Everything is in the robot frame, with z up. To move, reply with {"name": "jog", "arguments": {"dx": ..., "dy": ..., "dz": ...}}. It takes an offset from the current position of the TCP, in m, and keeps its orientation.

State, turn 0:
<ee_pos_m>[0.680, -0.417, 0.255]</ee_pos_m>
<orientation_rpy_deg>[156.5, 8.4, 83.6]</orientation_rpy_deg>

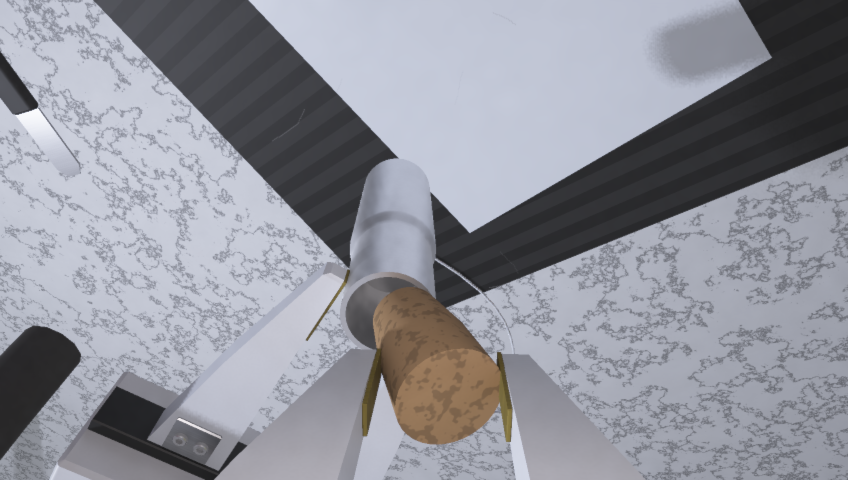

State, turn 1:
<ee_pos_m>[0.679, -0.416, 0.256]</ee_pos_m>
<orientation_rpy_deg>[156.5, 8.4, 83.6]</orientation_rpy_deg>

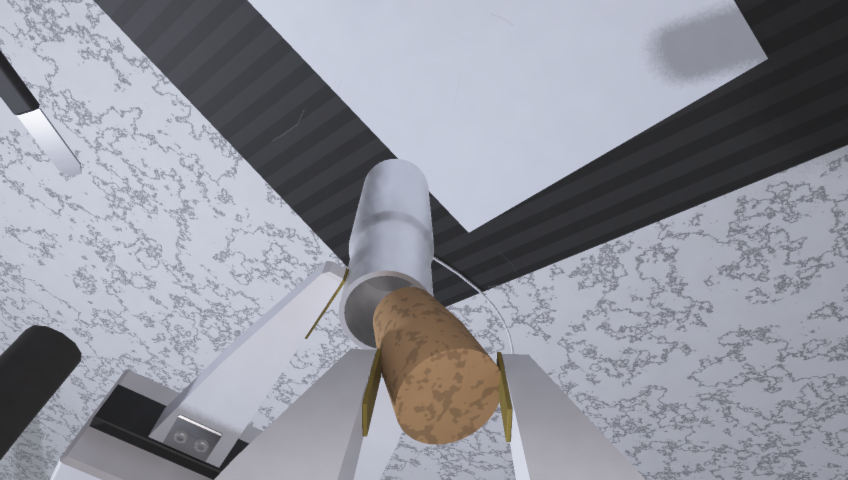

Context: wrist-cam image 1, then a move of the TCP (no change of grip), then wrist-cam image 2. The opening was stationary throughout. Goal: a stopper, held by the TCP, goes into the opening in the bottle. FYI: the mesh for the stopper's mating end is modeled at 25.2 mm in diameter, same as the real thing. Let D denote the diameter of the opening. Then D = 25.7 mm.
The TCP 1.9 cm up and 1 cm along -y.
{"name": "jog", "arguments": {"dx": 0.000, "dy": -0.010, "dz": 0.019}}
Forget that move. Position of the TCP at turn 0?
[0.680, -0.417, 0.255]
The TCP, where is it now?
[0.679, -0.416, 0.256]
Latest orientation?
[156.5, 8.4, 83.6]
